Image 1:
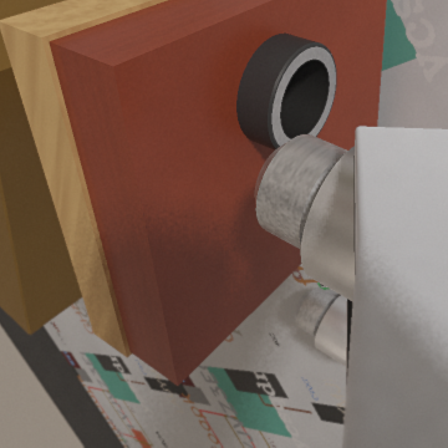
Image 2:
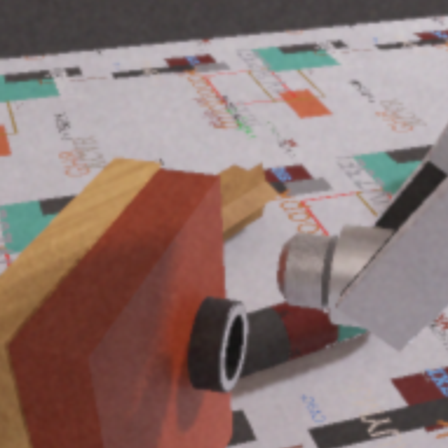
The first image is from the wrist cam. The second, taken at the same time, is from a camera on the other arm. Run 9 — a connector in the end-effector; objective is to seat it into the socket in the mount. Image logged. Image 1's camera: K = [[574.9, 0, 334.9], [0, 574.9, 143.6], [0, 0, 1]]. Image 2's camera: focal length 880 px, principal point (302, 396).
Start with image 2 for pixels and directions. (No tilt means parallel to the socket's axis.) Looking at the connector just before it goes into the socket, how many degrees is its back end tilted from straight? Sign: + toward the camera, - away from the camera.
+2°

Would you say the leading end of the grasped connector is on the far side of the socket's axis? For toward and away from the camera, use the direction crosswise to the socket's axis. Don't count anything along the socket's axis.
No

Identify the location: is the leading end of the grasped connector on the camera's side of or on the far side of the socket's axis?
Camera's side

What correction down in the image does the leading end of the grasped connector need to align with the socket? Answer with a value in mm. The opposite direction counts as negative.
22

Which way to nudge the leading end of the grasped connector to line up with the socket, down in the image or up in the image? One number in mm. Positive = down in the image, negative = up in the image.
22
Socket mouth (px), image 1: (305, 100)
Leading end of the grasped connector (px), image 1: (278, 177)
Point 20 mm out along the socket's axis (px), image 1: (387, 128)
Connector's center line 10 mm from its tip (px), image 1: (326, 200)
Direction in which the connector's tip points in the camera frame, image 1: [-0.82, -0.35, 0.46]
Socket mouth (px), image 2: (234, 347)
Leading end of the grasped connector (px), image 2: (284, 267)
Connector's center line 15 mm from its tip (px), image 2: (344, 274)
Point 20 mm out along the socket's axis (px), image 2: (308, 359)
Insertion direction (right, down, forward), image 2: [-0.97, -0.16, 0.17]
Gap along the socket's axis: 13 mm
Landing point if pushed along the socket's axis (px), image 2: (231, 260)
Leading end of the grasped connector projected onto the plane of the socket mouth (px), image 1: (220, 152)

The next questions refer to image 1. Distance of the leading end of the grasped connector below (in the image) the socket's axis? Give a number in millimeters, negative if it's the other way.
16
